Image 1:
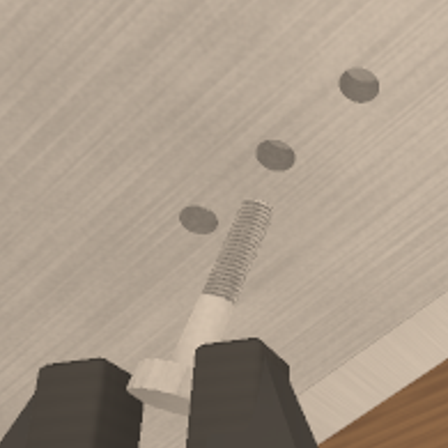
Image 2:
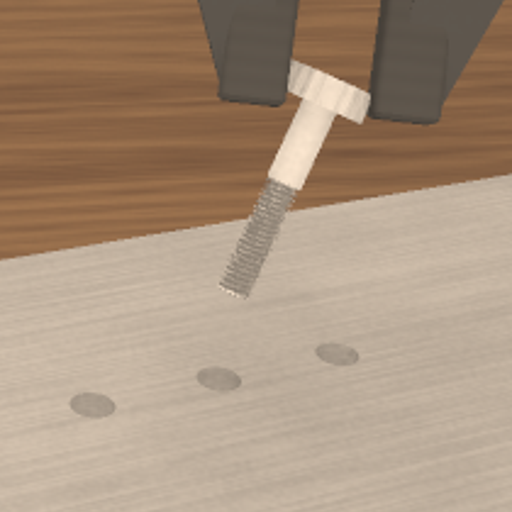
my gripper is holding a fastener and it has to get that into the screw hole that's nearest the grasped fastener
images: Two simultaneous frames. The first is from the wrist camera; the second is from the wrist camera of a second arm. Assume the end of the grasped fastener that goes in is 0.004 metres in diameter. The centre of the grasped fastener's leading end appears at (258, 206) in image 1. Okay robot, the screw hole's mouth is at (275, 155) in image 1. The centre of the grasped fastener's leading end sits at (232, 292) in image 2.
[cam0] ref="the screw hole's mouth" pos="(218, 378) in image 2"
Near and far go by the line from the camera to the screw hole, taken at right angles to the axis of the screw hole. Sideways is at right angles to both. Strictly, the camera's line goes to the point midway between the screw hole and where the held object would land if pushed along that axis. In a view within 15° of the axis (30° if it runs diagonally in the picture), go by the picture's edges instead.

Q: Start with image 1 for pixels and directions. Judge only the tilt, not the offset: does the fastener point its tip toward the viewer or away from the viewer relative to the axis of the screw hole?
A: Toward
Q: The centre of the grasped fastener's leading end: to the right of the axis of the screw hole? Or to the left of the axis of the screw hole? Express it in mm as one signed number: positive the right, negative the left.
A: 0.2
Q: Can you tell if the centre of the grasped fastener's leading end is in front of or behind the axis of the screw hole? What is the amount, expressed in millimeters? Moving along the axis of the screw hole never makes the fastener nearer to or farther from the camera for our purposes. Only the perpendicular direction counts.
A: Behind, 0.6 mm
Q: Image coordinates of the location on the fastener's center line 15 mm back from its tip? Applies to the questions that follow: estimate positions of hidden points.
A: (210, 316)
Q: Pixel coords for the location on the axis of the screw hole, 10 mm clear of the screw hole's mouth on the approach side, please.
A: (259, 199)
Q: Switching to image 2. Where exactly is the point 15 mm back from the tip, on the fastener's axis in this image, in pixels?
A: (291, 166)
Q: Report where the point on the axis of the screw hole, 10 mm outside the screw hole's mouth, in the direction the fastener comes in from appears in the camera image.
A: (230, 301)
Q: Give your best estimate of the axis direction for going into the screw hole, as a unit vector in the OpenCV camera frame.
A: [-0.08, 0.87, 0.49]
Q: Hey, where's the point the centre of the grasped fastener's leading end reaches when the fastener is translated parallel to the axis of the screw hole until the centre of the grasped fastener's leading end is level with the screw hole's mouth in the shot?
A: (220, 376)
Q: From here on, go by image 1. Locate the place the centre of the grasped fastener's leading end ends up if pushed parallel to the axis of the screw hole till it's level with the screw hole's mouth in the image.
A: (275, 159)
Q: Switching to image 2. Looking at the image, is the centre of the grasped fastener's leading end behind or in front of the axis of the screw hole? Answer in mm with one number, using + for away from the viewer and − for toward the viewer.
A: 0.6
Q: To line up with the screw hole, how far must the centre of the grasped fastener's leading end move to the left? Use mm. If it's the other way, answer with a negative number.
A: 0.1
